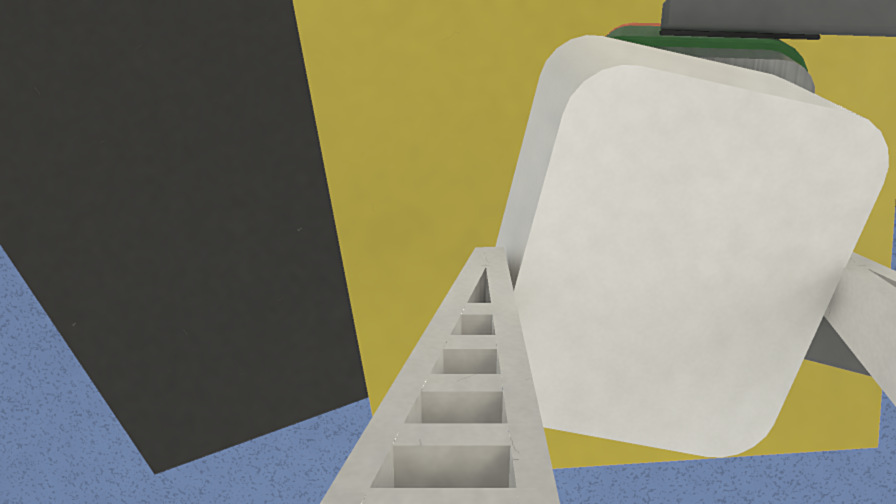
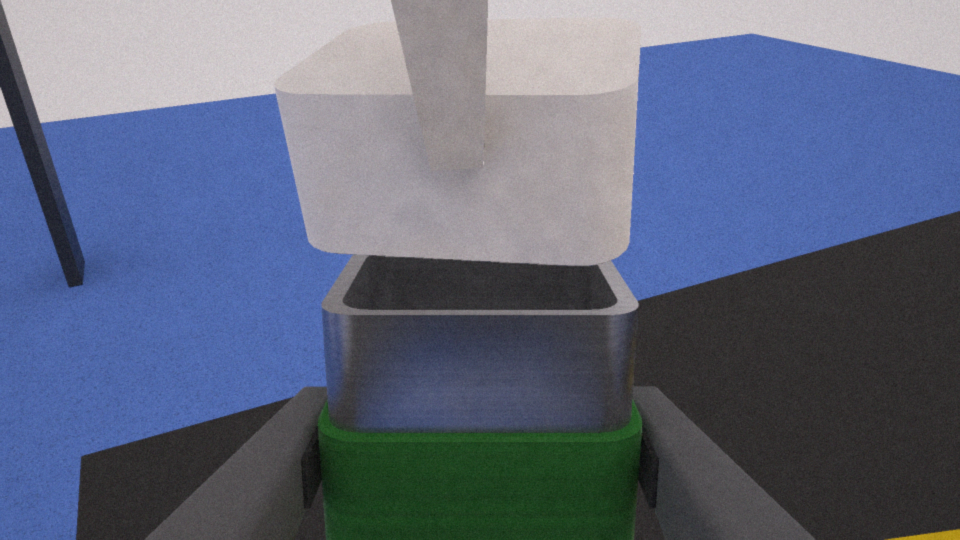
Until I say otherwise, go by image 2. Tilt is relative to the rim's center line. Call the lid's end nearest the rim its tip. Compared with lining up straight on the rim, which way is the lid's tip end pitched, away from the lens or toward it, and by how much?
Away from the lens, 15.3°
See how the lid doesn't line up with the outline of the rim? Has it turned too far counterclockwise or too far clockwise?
clockwise
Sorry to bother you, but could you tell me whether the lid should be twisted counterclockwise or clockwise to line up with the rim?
Counterclockwise
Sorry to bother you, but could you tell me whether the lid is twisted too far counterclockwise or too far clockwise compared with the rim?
Clockwise
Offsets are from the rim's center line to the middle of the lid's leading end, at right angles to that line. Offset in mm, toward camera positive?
-8 mm
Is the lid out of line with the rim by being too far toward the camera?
No
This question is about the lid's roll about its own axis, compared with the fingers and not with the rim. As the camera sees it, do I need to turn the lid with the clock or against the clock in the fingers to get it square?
against
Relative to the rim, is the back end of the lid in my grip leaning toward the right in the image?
No
